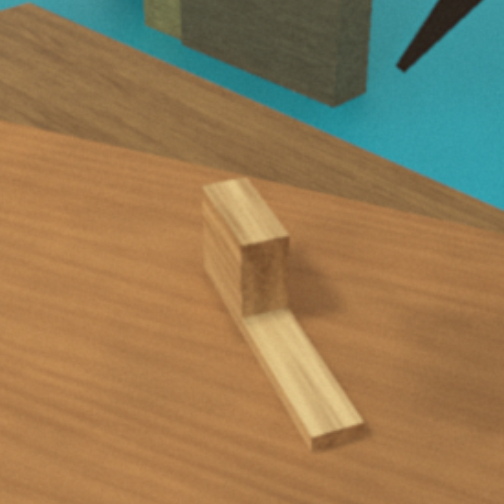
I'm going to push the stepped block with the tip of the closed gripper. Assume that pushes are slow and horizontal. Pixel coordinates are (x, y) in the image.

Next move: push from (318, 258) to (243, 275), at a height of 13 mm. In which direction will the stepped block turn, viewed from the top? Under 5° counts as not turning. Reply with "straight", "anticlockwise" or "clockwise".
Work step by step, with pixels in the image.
In the image, it goes mostly left.
The center of mass is at (253, 274). Projected to the push's height, it's at (253, 289).
The push's line passes above the center of mass.
Pushing left, above the center of mass, turns it counterclockwise.
Answer: anticlockwise
